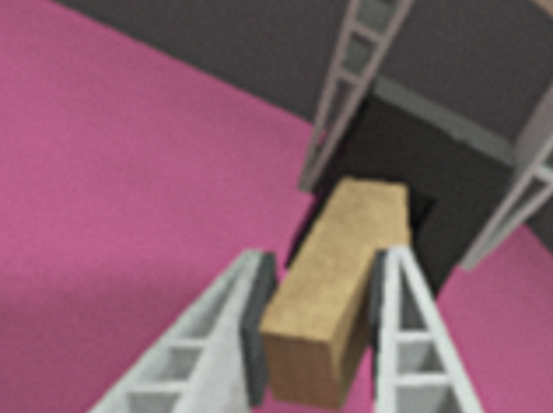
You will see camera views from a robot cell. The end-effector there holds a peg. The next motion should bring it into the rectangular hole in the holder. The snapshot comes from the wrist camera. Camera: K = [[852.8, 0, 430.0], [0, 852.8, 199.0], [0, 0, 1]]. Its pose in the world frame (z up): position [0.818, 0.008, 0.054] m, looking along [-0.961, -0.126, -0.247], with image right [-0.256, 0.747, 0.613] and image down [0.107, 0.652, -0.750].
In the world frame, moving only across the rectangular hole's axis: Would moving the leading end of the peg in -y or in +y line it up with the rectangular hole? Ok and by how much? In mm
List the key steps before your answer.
Move right ≈ 4.1 mm, along [-0.30, 0.77, 0.57]
Move away from the camera ≈ 12.6 mm, along [-0.25, 0.51, -0.82]
y: 4.1 × 0.77 + 12.6 × 0.51 = 9.6 mm
Answer: +y, 9.6 mm
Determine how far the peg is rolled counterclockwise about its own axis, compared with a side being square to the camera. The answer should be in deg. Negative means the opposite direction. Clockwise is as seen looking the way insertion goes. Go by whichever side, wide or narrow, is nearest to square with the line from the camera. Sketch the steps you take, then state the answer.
Across its tip, its midline runs from [347, 214] to [406, 221]
Square to the camera, that would run from [348, 203] to [404, 231]
So it's rolled about 25° counterclockwise
Answer: 25
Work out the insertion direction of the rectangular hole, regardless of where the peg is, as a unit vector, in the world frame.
[-0.92, -0.38, 0.04]
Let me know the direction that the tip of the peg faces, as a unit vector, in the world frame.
[-0.87, -0.29, 0.40]
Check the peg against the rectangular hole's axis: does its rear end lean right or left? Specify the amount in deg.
Left, 15°
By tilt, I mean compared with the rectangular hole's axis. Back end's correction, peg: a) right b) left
a
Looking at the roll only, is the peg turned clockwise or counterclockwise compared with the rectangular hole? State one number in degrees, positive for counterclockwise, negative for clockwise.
29
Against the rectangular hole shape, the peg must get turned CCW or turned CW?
CW
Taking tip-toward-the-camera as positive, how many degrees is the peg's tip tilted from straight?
16 degrees
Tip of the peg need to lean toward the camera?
No
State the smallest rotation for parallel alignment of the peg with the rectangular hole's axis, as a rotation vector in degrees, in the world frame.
[8, -20, 4]
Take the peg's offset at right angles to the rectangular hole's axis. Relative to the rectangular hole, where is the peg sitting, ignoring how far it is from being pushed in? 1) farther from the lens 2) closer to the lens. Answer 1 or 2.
2
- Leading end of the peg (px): [376, 217]
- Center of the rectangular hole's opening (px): [398, 217]
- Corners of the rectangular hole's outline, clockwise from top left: [391, 177], [437, 200], [405, 256], [359, 235]
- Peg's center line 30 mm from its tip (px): [313, 344]
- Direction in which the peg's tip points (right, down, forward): [0.25, -0.58, 0.77]
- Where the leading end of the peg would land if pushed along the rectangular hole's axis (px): [381, 159]
